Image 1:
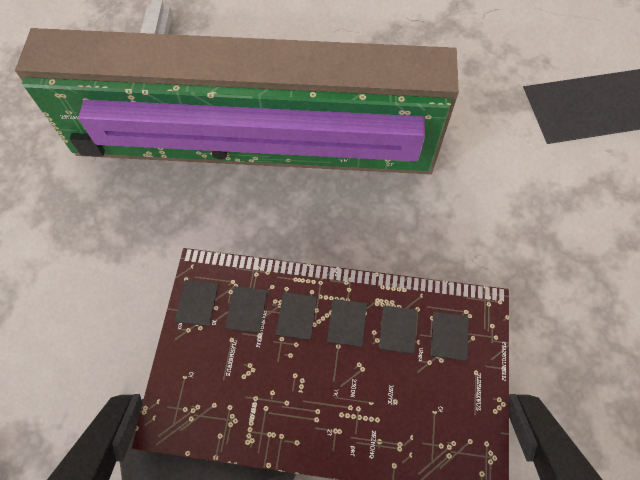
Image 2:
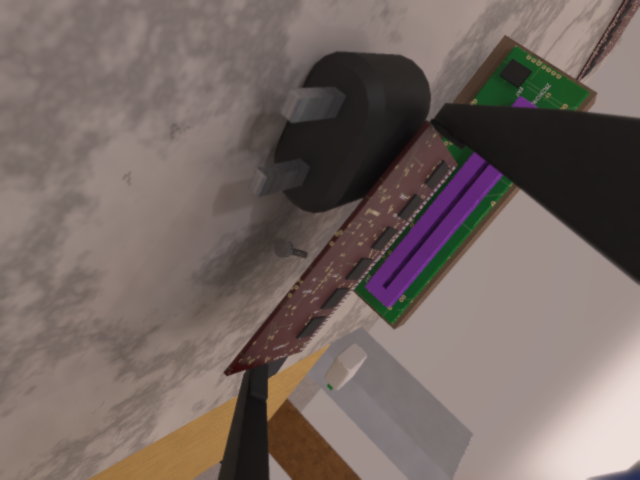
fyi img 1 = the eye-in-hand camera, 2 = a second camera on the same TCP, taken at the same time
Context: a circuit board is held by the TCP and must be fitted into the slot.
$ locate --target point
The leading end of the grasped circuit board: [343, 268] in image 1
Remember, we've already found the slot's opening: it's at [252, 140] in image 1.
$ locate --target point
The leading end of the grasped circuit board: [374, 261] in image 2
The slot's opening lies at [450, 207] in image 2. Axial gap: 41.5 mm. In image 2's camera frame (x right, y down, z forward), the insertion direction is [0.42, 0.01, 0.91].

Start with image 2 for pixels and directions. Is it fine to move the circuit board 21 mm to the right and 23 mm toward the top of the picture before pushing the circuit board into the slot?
No. Tilt the circuit board's back end 2.4 deg to the left and 3.5 deg toward the bottom of the picture, pivoting on its leading end. Then make that move, and push it straight in.
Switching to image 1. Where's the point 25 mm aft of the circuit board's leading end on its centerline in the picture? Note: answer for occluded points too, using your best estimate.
[332, 354]
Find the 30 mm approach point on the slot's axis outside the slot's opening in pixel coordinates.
[241, 224]
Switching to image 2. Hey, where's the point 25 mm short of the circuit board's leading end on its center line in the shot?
[354, 259]
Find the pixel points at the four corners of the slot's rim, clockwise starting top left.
[519, 119], [524, 122], [387, 287], [383, 283]
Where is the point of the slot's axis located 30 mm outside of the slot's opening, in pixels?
[435, 202]
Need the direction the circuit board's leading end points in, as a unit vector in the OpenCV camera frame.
[0.38, 0.07, 0.92]
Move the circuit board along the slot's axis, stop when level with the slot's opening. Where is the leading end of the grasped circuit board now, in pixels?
[403, 258]
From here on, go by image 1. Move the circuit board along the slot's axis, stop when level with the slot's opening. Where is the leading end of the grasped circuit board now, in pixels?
[349, 148]
